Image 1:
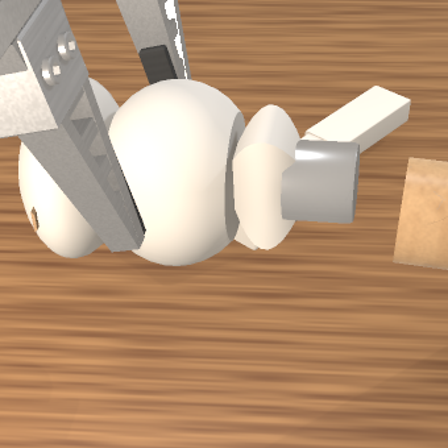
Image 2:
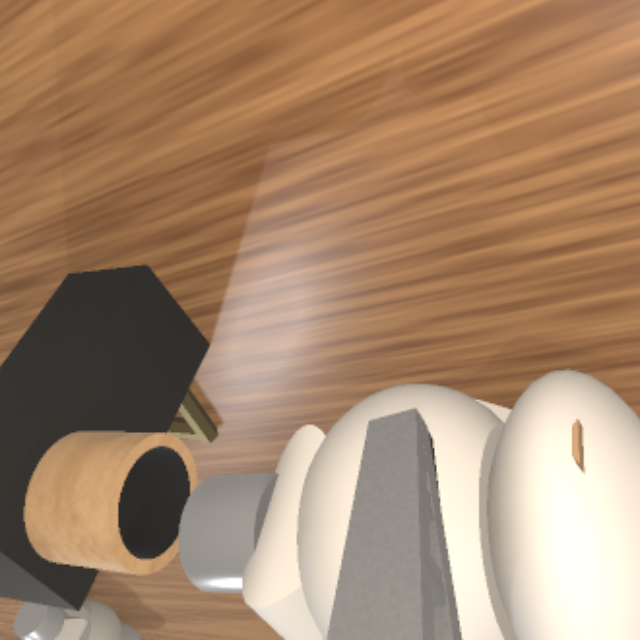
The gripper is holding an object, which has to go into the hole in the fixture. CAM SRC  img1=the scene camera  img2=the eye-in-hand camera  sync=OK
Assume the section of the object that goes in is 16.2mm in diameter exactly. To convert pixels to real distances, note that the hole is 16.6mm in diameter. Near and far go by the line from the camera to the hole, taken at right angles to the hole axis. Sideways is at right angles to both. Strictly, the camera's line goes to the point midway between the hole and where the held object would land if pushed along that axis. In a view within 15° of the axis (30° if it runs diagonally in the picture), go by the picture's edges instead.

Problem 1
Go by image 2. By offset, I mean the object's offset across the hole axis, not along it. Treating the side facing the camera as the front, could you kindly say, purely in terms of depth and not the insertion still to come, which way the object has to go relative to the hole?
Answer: Toward the front

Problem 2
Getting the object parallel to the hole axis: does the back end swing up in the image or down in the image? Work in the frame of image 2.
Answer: Down

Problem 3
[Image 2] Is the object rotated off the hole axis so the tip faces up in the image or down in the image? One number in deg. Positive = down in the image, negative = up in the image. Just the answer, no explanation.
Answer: 4

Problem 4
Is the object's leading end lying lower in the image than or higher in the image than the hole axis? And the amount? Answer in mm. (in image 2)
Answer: Lower, 3.5 mm

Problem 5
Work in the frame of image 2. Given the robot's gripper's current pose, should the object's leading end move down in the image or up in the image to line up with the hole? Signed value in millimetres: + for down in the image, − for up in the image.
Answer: -3.5
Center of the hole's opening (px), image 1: (401, 210)
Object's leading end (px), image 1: (356, 183)
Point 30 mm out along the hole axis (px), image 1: (249, 190)
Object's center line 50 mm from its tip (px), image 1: (114, 169)
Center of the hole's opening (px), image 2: (156, 501)
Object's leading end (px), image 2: (211, 531)
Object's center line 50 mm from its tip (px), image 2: (523, 532)
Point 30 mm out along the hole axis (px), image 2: (315, 514)
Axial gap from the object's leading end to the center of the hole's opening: 9.5 mm
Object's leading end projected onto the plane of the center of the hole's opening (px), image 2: (165, 526)
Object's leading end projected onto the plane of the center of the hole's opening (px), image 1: (404, 189)
